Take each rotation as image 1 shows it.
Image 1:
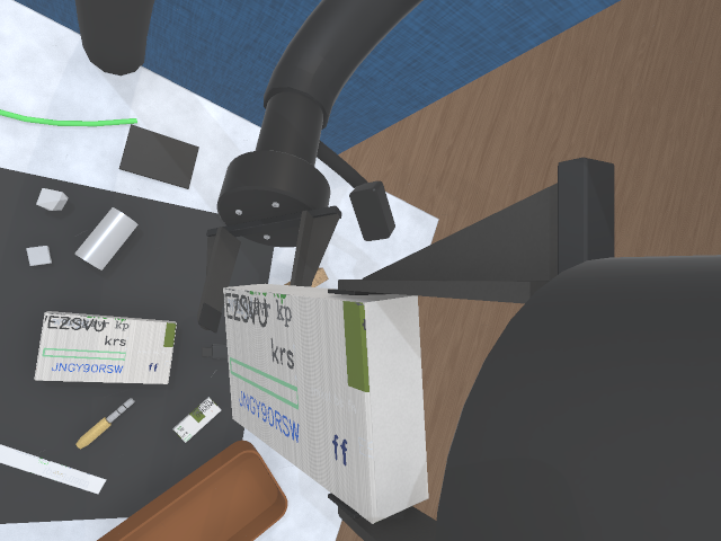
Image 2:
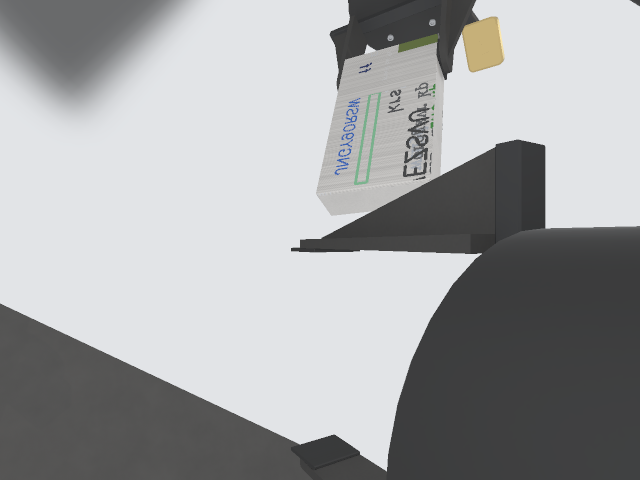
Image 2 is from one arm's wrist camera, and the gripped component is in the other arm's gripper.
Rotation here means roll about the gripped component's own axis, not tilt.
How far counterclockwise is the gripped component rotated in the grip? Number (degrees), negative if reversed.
4
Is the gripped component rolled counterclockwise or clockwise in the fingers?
Counterclockwise
